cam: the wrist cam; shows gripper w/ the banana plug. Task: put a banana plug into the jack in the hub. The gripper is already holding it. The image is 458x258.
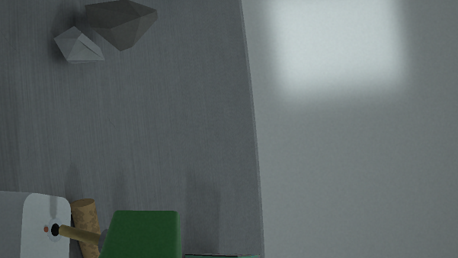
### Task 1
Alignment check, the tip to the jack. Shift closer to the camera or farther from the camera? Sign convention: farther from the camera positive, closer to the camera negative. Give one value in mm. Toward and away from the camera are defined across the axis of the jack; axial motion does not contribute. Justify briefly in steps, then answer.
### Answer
Tip at [60, 229], jack at [55, 229]
Gap along the axis ≈ 3.3 mm
Pushed straight in, it lands at [53, 228]
Its miss has a component of 1.9 px closer to the camera
Scale that way ≈ 1.81 px/mm
Offset = 1.9 / 1.81 = 1.0 mm
Answer: 1.0

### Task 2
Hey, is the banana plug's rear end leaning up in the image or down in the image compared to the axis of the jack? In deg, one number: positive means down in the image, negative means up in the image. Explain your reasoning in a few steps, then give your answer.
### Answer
Tip at [60, 229]
10 mm back along its center line: [84, 236]
If it were straight, that would be at [83, 231]
The difference has a component of 4.2 px down in the image
At about 2.92 px/mm, that's 4.2 / 2.92 = 1.4 mm
Its rear end leans asin(1.4 / 10) = 8° that way, so its tip points up in the image
Answer: 8

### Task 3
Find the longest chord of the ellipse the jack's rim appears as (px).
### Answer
13

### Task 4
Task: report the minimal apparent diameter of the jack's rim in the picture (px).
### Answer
8

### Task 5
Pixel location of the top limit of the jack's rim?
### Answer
[55, 223]

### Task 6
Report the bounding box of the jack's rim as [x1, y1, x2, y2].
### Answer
[51, 223, 59, 236]

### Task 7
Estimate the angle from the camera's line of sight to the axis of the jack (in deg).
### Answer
49

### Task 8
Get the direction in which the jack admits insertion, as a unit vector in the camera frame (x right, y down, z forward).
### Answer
[-0.92, 0.10, 0.39]
